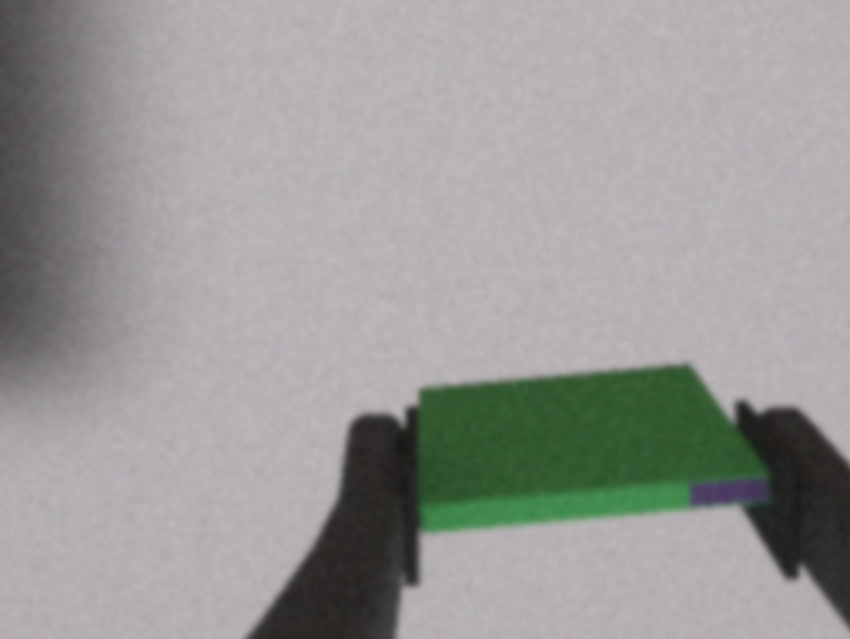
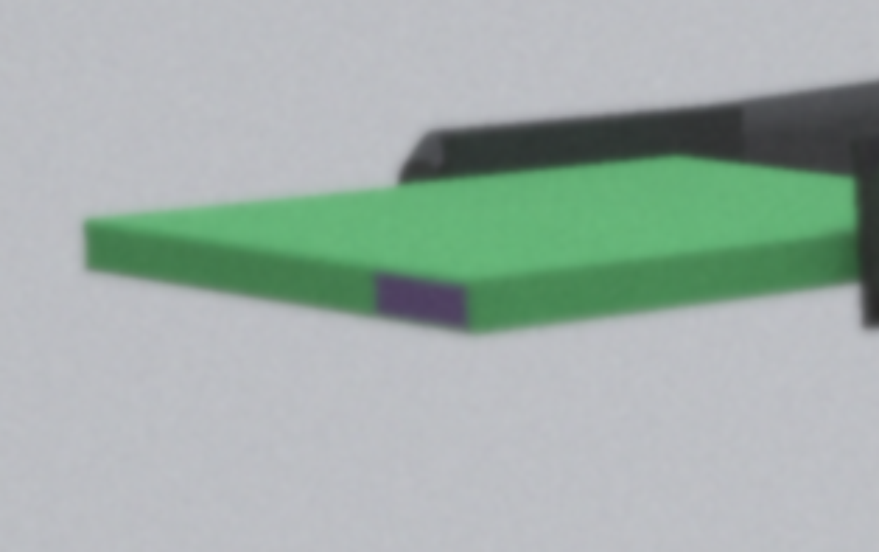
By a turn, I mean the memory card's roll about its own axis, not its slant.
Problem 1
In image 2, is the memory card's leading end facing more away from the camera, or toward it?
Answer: toward
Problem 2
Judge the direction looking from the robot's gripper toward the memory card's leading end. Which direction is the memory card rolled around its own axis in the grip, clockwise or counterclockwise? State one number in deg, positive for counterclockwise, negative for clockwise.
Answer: 4
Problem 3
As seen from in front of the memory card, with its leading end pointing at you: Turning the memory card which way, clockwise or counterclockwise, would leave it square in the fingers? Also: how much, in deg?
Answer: counterclockwise, 4 degrees
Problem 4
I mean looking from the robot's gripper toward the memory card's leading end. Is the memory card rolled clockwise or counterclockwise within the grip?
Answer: counterclockwise
